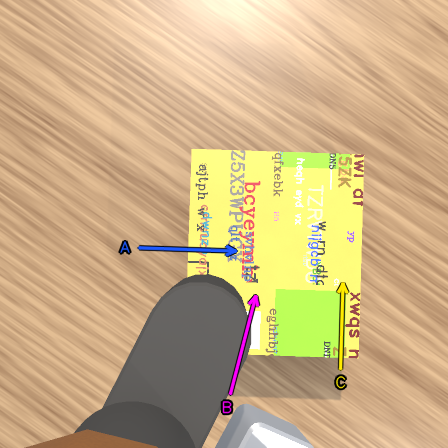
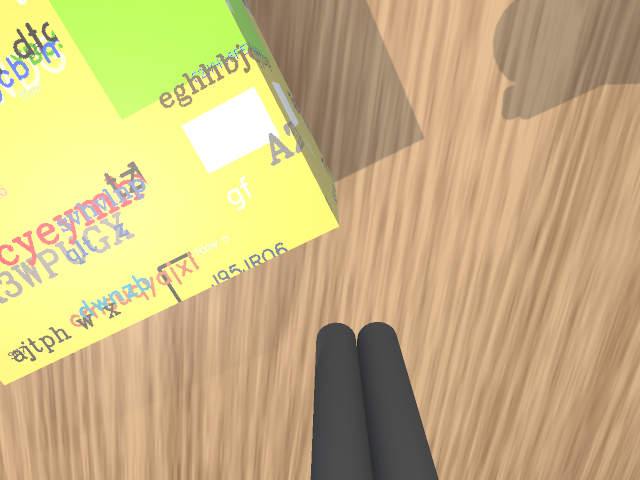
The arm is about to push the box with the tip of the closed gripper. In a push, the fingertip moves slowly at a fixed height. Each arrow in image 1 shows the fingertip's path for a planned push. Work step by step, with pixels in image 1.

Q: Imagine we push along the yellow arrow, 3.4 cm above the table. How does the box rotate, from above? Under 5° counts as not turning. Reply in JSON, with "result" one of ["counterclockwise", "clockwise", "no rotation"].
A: Center of mass: (270, 252)
Path: (340, 368) to (343, 284)
Looking along the push, its line passes 5.8 cm right of the center of mass.
Pushing on the right turns it counterclockwise.
Answer: {"result": "counterclockwise"}
